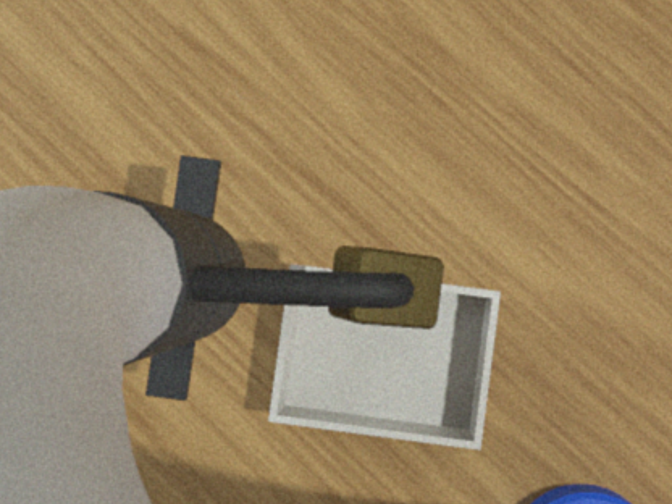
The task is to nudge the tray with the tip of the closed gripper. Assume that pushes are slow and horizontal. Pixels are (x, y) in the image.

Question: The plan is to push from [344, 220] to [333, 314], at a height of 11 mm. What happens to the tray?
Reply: It slides, and turns counterclockwise by about 20° (seen from above).

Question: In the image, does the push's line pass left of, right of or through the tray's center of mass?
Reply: Left of it

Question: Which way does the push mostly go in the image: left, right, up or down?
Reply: down
